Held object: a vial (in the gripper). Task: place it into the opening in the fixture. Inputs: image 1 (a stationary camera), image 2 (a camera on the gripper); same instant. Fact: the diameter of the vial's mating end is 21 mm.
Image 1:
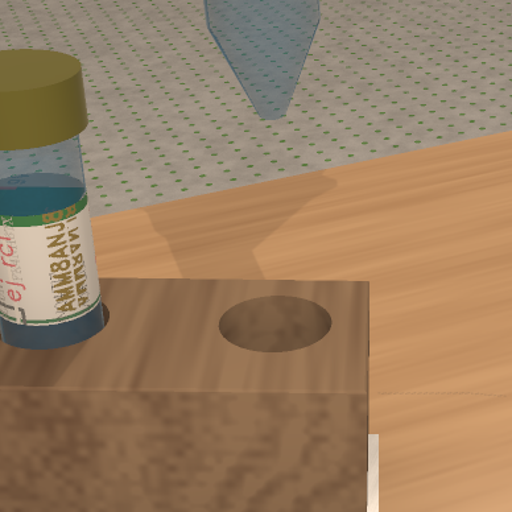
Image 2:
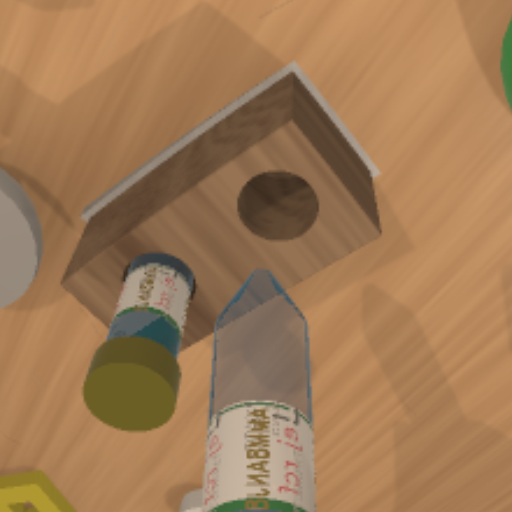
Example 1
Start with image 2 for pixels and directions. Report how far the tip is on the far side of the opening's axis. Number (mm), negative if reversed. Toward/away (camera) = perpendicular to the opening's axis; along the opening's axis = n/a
-4.3
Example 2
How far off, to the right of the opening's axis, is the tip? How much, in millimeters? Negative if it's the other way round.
-3.0
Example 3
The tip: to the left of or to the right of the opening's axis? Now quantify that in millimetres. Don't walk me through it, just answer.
left, 3.0 mm
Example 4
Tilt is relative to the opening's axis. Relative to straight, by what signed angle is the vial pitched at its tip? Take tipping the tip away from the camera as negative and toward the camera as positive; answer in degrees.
+6.5°
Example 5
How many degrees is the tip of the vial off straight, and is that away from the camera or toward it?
6.5°, toward the camera
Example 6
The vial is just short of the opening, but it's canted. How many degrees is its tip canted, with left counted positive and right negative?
+2.7°
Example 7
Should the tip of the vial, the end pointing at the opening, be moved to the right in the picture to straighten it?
Yes
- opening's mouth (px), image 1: [275, 322]
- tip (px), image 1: [272, 113]
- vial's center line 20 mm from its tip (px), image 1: [262, 13]
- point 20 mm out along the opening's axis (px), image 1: [271, 236]
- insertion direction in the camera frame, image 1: [-0.02, 0.85, 0.53]
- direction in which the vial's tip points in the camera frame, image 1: [0.02, 0.78, 0.62]
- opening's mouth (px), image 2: [277, 206]
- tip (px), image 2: [261, 276]
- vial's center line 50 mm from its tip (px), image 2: [260, 443]
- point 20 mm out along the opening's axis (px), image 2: [275, 241]
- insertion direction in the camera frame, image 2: [0.10, -0.72, 0.68]
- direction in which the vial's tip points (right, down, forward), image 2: [0.05, -0.80, 0.60]
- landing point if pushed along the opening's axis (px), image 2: [268, 193]
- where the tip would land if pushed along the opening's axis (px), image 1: [279, 310]
